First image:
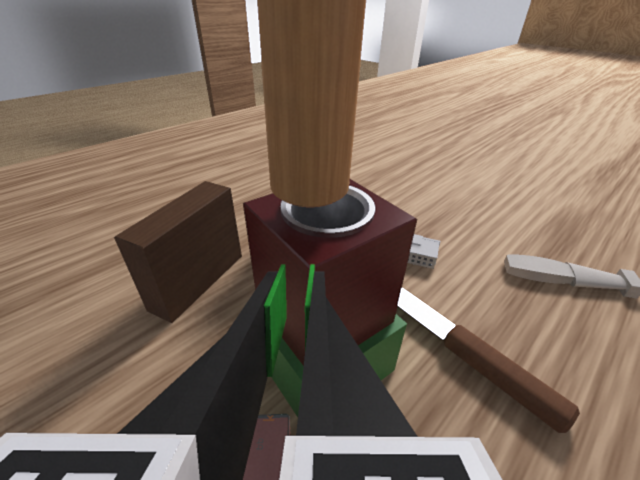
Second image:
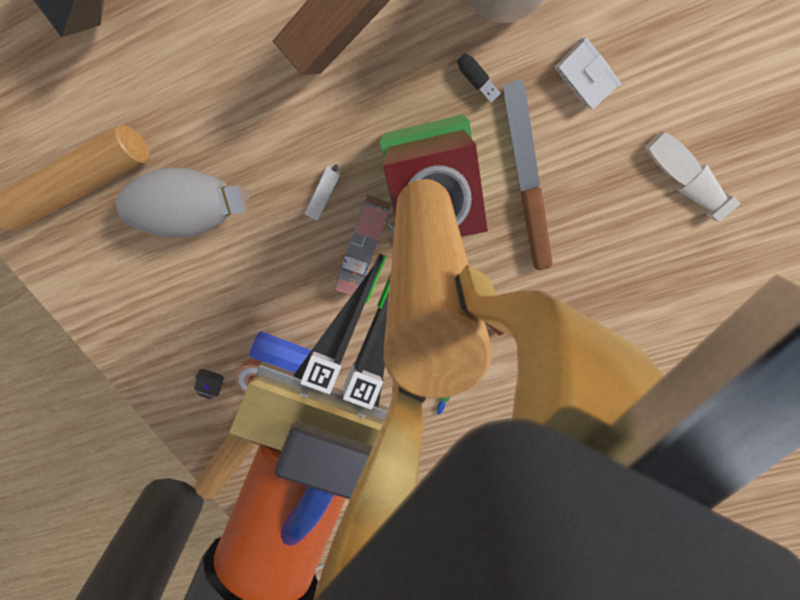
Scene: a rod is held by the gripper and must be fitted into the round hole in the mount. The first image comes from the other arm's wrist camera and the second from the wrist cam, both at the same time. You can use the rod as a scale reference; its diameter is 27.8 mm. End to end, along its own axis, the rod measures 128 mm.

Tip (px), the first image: [309, 188]
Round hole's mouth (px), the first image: [327, 204]
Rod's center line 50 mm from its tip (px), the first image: [311, 22]
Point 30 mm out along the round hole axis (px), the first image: [330, 125]
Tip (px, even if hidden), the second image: [423, 205]
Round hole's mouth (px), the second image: [437, 200]
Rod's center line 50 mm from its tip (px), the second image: [427, 243]
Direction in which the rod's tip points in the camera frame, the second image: [0.02, -0.50, 0.87]
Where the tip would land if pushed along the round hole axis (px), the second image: [423, 201]
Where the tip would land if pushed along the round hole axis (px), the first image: [309, 209]

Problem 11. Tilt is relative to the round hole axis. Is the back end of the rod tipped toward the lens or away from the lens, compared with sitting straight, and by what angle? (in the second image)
Away from the lens, 2°

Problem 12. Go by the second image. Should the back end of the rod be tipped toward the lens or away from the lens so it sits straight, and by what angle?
Toward the lens, 2°

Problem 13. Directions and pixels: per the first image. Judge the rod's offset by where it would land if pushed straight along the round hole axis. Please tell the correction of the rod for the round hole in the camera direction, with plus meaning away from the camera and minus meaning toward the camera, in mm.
+3.2 mm

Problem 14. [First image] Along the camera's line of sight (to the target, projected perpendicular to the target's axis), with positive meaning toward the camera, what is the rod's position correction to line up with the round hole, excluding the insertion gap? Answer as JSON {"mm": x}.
{"mm": -3.2}
